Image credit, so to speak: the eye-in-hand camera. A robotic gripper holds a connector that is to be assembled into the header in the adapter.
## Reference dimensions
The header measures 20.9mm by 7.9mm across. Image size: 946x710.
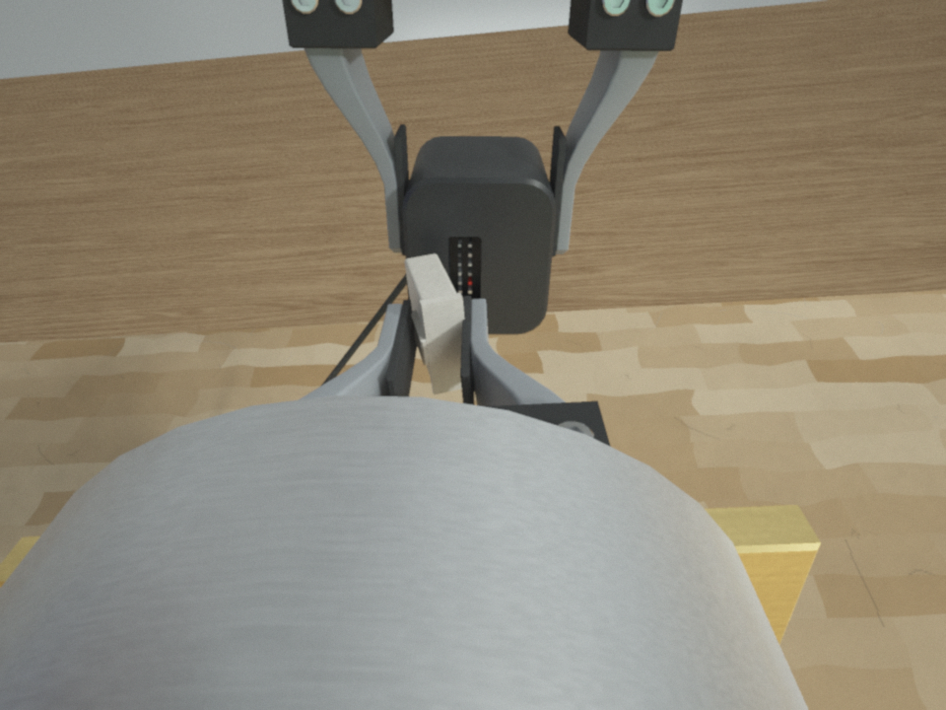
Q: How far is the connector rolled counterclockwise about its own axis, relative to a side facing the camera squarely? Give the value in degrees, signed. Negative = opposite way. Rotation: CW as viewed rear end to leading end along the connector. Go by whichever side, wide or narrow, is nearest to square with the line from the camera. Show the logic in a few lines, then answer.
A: Across its leading end, its midline runs from (409, 299) to (441, 292)
Square to the camera, that would run from (410, 302) to (440, 289)
So it's rolled about 13° clockwise
=> -13
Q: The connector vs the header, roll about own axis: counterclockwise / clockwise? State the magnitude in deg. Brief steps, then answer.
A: Across its leading end, its midline runs from (409, 299) to (441, 292)
Matched to the header, that would run from (409, 297) to (441, 294)
So it's rolled about 4° counterclockwise
=> 4° counterclockwise
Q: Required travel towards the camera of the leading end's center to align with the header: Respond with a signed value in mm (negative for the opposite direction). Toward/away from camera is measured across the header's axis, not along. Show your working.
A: Leading end at (425, 295), header at (464, 276)
Gap along the axis ≈ 8.5 mm
Pushed straight in, it lands at (428, 279)
Its miss has a component of 5.8 px farther from the camera
Scale that way ≈ 3.68 px/mm
Offset = 5.8 / 3.68 = 1.6 mm
=> 1.6
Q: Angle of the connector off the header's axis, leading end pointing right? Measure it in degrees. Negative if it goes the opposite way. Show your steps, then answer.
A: Leading end at (425, 295)
20 mm back along its center line: (444, 342)
If it were straight, that would be at (418, 344)
The difference has a component of 26.0 px right
At about 4.92 px/mm, that's 26.0 / 4.92 = 5.3 mm
Its rear end leans asin(5.3 / 20) = 15° that way, so its leading end points left
=> -15
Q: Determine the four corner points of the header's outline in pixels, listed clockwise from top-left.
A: (448, 236), (481, 236), (480, 314), (449, 313)
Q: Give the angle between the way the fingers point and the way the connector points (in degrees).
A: 15
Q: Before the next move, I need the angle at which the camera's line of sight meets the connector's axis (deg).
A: 30
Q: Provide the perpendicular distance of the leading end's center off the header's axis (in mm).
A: 9.0
